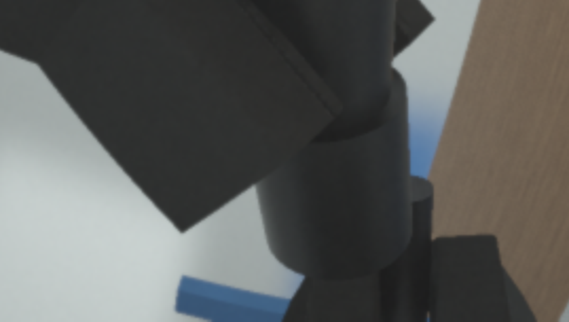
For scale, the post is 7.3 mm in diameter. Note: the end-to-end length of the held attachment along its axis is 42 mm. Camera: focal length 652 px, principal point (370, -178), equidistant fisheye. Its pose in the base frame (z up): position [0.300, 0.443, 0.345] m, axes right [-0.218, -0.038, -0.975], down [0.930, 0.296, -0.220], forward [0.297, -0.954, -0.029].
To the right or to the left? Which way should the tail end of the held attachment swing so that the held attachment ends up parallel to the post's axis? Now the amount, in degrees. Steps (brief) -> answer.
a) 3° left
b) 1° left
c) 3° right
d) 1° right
Leading end at (338, 229)
20 mm back along its center line: (322, 92)
If it were straight, that would be at (335, 76)
The difference has a component of 10.9 px to the left
At about 9.75 px/mm, that's 10.9 / 9.75 = 1.1 mm
Its tail end leans asin(1.1 / 20) = 3° that way, so its leading end points to the right
So: c
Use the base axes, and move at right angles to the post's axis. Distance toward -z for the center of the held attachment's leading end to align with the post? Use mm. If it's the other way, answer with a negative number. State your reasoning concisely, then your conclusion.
Move to the right ≈ 8.4 mm, along [-0.22, -0.03, -0.97]
Move away from the viewer ≈ 14.2 mm, along [0.30, -0.95, -0.04]
z: 8.4 × -0.97 + 14.2 × -0.04 = -8.7 mm
So: 8.7
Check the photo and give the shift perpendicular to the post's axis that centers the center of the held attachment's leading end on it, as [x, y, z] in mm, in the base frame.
[2.4, -13.8, -8.8]
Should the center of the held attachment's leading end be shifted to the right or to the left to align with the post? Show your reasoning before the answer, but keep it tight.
Leading end at (338, 229), post at (407, 188)
Gap along the axis ≈ 2.9 mm
Pushed straight on, it lands at (339, 248)
Its miss has a component of 67.1 px to the left
Scale that way ≈ 7.95 px/mm
Offset = 67.1 / 7.95 = 8.4 mm
So: right
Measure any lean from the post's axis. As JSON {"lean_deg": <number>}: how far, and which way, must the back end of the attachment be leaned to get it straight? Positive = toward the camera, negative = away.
{"lean_deg": -10}
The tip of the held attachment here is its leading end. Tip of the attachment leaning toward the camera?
No
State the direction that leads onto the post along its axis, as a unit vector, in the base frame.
[0.93, 0.30, -0.22]
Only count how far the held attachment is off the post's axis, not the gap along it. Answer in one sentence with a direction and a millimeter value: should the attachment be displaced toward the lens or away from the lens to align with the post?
It should be displaced 14.2 mm away from the lens.
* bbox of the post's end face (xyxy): [380, 174, 433, 202]
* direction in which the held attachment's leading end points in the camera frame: [0.06, 0.98, 0.17]
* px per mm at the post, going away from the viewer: 3.7
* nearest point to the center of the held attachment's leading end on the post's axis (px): (407, 170)
